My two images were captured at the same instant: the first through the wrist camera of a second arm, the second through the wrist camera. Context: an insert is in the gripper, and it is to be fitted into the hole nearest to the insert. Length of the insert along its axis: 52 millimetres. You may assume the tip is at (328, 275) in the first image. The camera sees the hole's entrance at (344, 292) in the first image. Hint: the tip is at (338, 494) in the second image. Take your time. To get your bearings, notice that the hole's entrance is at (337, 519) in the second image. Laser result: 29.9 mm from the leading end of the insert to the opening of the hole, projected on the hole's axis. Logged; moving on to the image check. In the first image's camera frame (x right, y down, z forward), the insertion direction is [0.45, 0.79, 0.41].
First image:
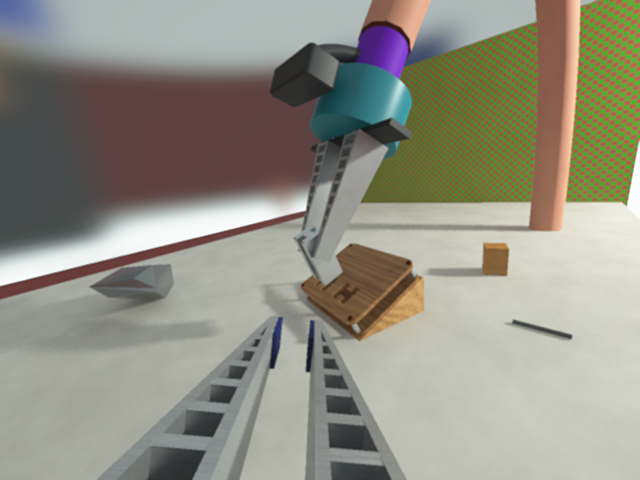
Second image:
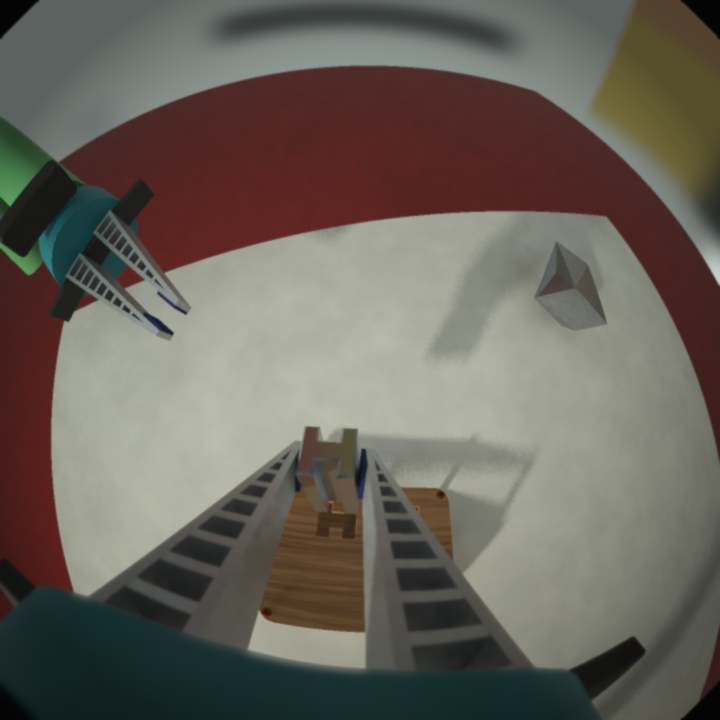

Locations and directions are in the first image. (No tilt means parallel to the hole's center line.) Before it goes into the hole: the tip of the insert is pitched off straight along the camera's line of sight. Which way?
Away from the lens
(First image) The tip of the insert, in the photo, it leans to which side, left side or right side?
left
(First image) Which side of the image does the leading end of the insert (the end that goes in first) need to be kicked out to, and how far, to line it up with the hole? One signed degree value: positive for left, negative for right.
-3.5°
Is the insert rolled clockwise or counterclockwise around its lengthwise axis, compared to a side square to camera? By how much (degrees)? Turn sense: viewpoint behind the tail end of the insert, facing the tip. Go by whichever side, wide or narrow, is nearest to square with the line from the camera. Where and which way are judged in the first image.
20.0° counterclockwise
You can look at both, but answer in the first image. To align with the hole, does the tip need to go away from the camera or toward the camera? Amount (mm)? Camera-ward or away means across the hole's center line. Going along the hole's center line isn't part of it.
2 mm away
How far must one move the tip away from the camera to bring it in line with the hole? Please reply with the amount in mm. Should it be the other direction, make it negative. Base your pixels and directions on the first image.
2
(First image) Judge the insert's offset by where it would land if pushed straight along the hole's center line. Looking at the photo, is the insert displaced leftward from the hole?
Yes
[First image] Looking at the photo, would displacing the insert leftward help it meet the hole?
No
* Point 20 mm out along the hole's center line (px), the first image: (336, 278)
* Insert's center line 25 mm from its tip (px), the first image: (318, 256)
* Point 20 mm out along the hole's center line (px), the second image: (337, 510)
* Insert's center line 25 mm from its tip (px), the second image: (334, 476)
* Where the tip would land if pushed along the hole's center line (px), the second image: (338, 510)
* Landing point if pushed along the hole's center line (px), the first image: (340, 296)
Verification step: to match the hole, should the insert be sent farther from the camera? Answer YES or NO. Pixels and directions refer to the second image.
NO
